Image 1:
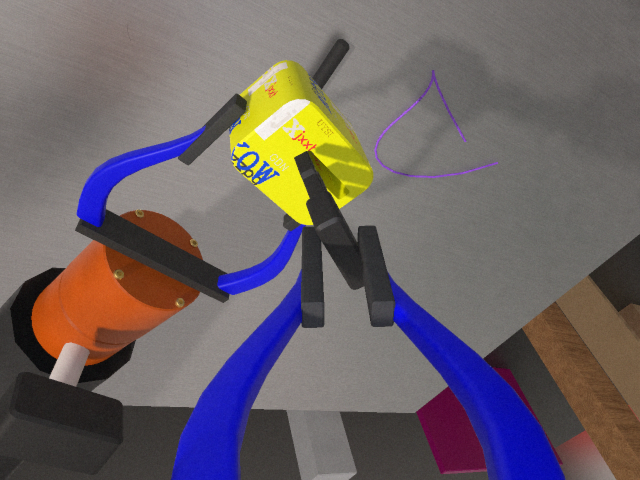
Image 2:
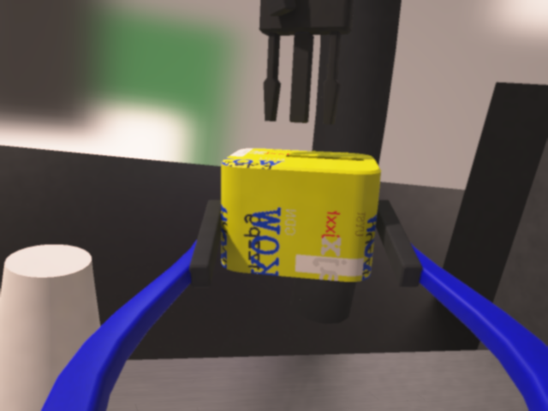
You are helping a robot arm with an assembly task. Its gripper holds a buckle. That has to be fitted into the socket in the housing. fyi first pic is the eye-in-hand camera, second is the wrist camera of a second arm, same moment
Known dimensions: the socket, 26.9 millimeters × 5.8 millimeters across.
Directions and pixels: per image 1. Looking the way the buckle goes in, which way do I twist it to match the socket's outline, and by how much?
Counterclockwise, 14°
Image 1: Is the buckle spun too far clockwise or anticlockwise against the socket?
clockwise
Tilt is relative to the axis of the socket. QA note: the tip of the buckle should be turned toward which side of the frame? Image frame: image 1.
Right
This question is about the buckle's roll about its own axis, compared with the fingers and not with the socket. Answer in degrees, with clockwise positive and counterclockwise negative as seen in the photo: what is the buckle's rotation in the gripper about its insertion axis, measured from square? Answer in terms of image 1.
-24°
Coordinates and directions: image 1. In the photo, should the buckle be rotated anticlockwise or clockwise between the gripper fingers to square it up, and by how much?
It should be rotated 24° clockwise between the fingers.
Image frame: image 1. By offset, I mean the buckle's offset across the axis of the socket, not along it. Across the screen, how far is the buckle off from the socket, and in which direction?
4.2 mm to the left
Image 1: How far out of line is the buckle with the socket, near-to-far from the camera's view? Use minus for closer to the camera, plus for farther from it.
-8.4 mm
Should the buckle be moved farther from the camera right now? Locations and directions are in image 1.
Yes
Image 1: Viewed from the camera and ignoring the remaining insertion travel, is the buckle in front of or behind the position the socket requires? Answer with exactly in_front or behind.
in_front
